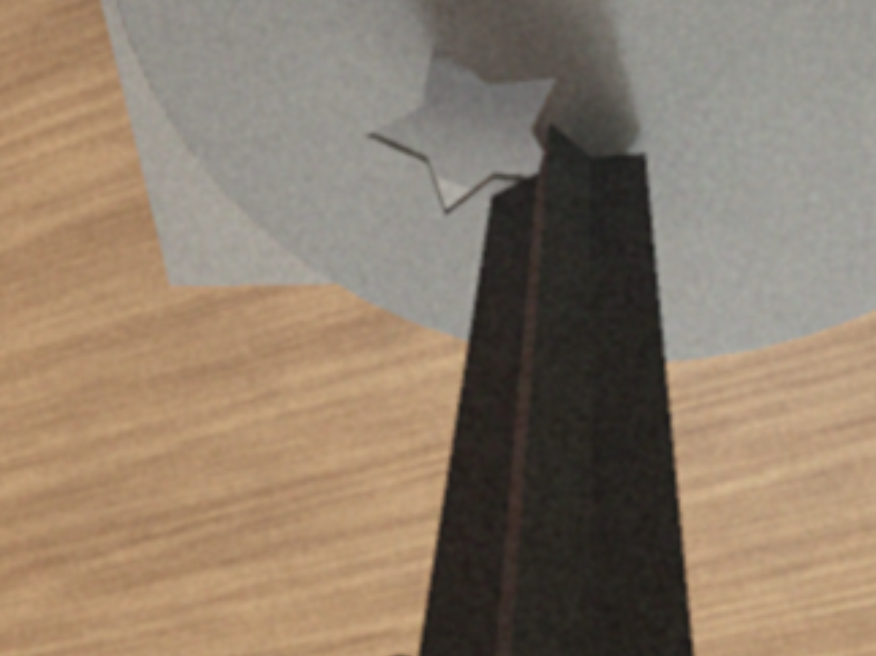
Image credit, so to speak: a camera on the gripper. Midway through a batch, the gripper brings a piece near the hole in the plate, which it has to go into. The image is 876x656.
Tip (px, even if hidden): (575, 193)
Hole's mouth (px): (472, 134)
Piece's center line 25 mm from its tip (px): (573, 274)
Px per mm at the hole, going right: 6.9
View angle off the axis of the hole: 33.7°
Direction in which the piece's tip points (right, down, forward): [0.04, -0.44, 0.90]
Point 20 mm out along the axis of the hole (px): (467, 216)
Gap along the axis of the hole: 0.002 m
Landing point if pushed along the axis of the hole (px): (575, 185)
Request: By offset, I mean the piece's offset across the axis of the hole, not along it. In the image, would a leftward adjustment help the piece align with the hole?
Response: Yes
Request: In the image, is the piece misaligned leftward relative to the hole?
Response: No
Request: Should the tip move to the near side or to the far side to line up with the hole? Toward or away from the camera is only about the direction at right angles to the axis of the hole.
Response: Near side
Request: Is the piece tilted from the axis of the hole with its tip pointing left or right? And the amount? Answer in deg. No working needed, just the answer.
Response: 2.4° right
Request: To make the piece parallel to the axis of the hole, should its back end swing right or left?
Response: Right
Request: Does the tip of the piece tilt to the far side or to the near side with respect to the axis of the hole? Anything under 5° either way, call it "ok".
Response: Far side
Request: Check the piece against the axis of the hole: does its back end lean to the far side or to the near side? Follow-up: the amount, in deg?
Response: 11.0° to the near side
